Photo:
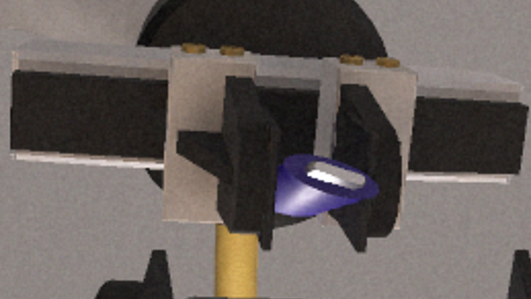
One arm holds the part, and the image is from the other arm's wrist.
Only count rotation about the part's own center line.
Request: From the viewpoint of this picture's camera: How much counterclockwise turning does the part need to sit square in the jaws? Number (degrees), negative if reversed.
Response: +16
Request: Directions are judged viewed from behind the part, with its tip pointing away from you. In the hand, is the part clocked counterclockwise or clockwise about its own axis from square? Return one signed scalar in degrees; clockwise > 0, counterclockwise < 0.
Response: -16
